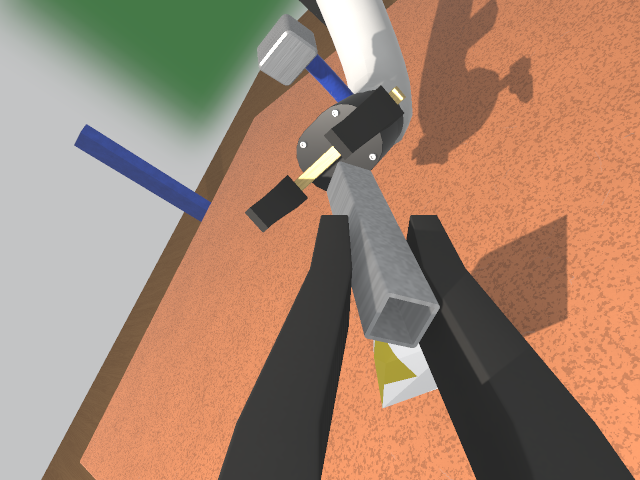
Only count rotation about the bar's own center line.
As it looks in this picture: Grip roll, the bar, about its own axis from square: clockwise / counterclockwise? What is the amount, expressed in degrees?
clockwise, 19.9 degrees

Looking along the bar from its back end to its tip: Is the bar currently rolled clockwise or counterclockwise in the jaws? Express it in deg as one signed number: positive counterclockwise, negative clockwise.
-19.9
